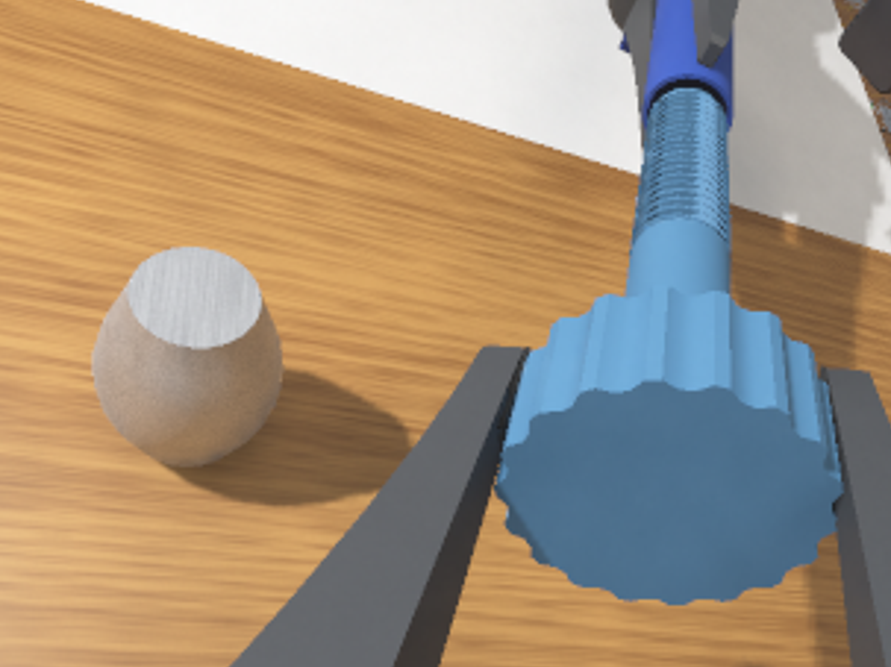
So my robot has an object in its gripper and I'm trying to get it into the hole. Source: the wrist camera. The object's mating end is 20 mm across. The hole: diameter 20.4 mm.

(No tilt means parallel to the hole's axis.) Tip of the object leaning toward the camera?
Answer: No

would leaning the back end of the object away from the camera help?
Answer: yes

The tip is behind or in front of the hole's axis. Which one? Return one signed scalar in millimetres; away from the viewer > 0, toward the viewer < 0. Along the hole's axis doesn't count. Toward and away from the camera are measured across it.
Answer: 0.0
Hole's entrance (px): (687, 116)
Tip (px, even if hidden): (687, 125)
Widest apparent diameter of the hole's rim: 81 px
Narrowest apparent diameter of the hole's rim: 73 px
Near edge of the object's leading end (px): (689, 89)
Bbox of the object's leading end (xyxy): [650, 89, 723, 158]
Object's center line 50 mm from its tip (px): (681, 233)
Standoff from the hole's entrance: 3.9 mm
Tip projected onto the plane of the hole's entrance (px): (687, 116)
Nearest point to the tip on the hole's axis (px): (687, 125)
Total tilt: 7°
